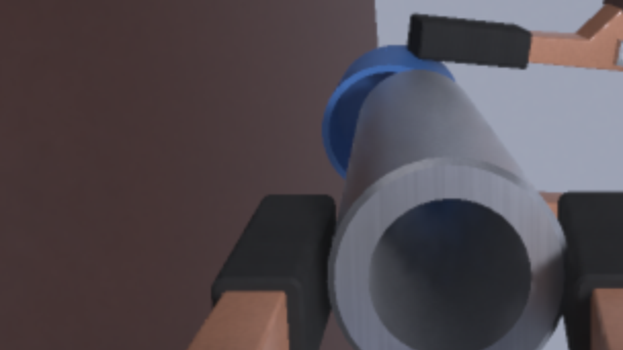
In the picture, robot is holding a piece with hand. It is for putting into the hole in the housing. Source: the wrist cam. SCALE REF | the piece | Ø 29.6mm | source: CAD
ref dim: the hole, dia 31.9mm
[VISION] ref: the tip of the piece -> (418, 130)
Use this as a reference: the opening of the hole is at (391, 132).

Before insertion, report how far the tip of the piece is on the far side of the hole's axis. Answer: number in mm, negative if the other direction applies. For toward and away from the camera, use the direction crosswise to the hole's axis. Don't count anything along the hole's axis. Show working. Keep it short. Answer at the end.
Tip at (418, 130), hole at (391, 132)
Gap along the axis ≈ 12.8 mm
Pushed straight in, it lands at (420, 116)
Its miss has a component of 22.7 px to the near side
Scale that way ≈ 3.78 px/mm
Offset = 22.7 / 3.78 = 6.0 mm
Final answer: -6.0
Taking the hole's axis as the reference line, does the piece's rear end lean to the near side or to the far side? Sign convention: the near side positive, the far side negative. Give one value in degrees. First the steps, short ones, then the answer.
If it were straight, the piece would be seen about 16° from end-on
It's seen about 8° from end-on
Its rear end leans 16 - 8 = 8° to the near side, so its tip points to the far side
Final answer: 8
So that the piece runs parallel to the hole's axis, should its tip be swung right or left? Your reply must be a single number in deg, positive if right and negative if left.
3
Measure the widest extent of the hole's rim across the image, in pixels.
125 px
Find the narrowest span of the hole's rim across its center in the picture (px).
119 px
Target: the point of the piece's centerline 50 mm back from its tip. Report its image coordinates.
(425, 162)
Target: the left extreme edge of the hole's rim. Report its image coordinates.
(330, 117)
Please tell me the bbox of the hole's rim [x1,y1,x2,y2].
[328, 72, 452, 191]
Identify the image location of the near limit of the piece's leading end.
(432, 71)
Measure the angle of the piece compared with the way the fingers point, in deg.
9 degrees
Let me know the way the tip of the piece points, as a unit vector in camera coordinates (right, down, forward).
[-0.07, -0.15, 0.99]
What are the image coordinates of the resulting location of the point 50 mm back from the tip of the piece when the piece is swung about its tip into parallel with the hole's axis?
(404, 196)
